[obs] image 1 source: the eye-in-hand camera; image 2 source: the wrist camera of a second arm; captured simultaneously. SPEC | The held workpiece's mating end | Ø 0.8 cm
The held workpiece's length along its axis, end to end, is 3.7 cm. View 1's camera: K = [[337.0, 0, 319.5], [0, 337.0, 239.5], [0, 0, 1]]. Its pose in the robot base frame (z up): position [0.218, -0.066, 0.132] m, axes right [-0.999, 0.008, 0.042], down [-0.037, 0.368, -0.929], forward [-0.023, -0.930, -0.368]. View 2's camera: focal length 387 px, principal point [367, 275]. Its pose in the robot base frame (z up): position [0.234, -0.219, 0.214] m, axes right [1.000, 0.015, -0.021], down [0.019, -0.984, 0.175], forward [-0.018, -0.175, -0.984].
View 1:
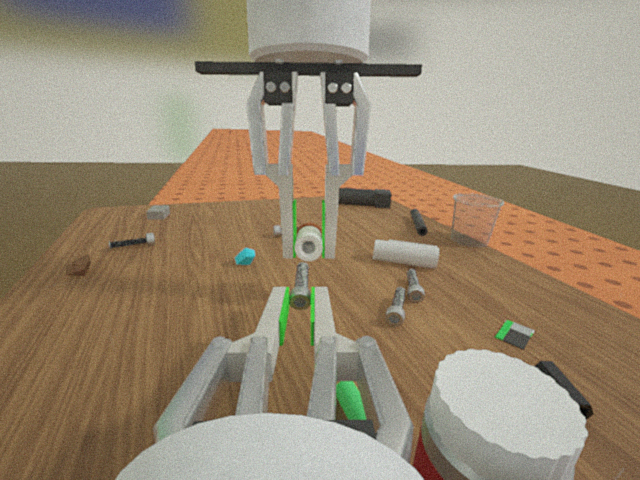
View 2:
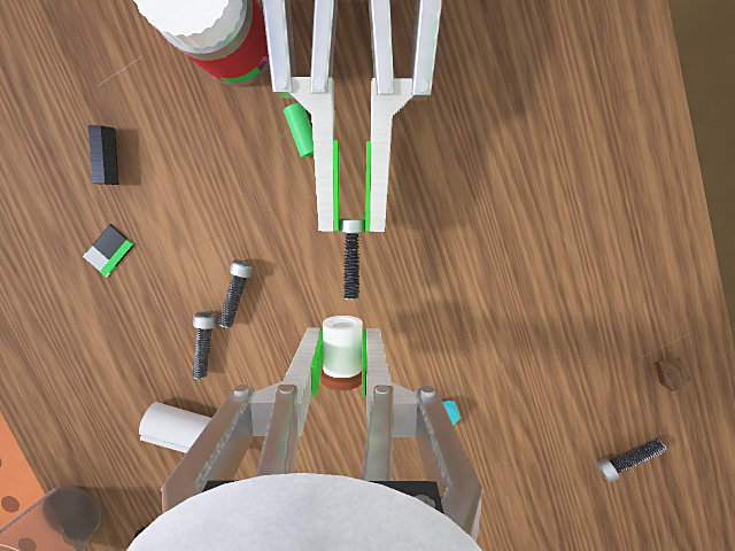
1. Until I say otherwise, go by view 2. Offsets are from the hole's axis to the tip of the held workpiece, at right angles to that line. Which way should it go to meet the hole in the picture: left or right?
Left
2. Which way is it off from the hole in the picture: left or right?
Right
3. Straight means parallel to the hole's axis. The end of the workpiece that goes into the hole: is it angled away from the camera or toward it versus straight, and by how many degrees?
Toward the camera, 9°
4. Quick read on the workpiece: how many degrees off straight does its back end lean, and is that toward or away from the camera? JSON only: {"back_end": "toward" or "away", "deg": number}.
{"back_end": "away", "deg": 9}
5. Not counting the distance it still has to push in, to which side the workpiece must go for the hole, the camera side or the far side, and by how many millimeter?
To the camera side, 10.0 mm.
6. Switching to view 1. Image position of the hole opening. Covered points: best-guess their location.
[308, 248]
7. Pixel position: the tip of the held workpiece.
[302, 267]
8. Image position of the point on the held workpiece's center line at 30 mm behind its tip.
[300, 294]
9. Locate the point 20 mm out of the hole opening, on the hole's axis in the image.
[308, 258]
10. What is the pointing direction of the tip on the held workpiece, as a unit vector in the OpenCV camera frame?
[-0.01, -0.44, 0.90]
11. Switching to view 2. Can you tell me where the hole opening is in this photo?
[342, 322]
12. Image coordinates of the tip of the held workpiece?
[351, 298]
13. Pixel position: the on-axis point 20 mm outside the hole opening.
[342, 279]
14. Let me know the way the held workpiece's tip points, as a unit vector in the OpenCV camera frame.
[-0.01, 1.00, 0.10]
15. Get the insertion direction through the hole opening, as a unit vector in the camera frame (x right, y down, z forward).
[-0.01, 0.97, 0.25]
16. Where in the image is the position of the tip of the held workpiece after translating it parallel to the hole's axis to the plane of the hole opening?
[351, 314]
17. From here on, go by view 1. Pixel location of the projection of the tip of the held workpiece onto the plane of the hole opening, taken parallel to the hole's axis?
[303, 262]
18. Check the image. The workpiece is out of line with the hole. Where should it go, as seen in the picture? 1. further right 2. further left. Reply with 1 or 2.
1
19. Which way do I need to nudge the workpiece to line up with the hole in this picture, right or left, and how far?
Right, 2.8 mm
